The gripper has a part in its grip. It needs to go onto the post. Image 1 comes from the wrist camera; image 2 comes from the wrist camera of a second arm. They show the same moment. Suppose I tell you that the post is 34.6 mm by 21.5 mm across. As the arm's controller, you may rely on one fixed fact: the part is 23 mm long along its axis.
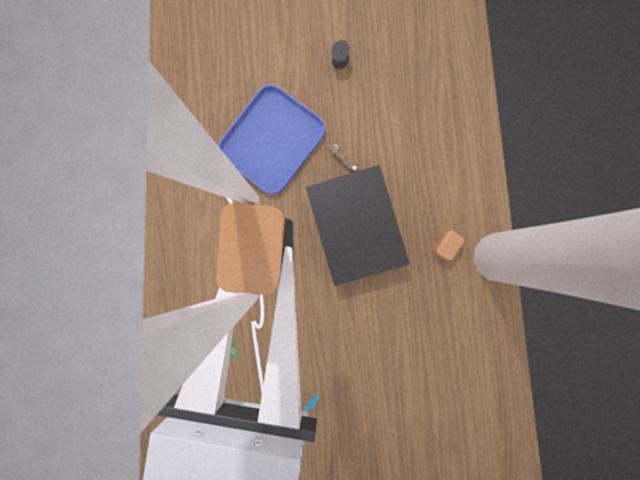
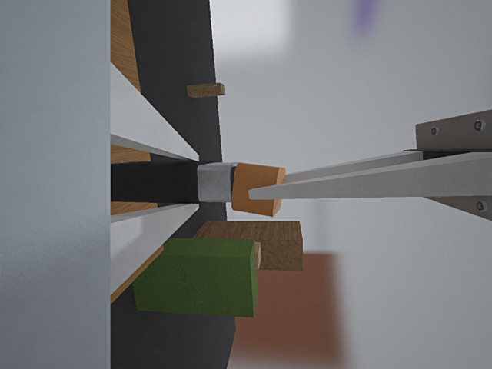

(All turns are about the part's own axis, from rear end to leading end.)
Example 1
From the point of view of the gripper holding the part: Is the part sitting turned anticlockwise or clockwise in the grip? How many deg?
4° clockwise
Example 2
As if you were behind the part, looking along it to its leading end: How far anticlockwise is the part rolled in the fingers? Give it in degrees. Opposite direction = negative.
-4
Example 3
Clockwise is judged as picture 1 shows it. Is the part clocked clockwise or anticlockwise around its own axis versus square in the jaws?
clockwise
